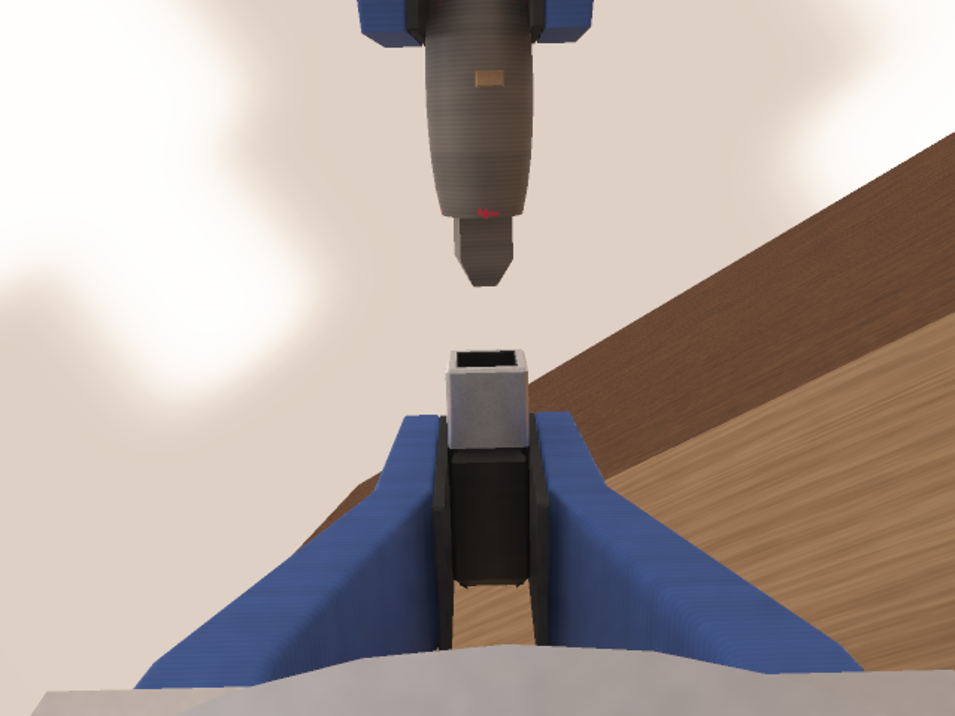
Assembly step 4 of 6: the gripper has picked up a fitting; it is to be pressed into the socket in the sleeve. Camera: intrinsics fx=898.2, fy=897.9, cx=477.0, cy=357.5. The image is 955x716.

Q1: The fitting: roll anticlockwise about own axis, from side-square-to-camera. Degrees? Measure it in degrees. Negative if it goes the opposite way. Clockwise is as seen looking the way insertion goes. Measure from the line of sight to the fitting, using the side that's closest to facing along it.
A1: 8
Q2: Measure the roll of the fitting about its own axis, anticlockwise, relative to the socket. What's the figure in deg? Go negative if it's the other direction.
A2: 8
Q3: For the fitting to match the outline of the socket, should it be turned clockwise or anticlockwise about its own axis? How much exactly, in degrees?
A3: clockwise, 8 deg
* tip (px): [483, 284]
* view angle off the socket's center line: 75 deg
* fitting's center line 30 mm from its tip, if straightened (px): [477, 34]
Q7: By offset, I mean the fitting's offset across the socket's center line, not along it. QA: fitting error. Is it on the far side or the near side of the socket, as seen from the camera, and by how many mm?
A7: Far side, 4 mm
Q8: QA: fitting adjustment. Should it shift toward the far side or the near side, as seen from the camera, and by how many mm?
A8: Near side, 4 mm
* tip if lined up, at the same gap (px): [484, 290]
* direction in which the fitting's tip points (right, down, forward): [0.02, 0.97, 0.26]
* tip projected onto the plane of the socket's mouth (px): [485, 350]
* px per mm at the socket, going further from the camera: 2.1
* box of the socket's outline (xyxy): [457, 350, 516, 367]
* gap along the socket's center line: 9 mm
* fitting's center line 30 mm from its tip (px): [477, 34]
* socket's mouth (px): [486, 358]
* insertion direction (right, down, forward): [0.02, 0.97, 0.26]
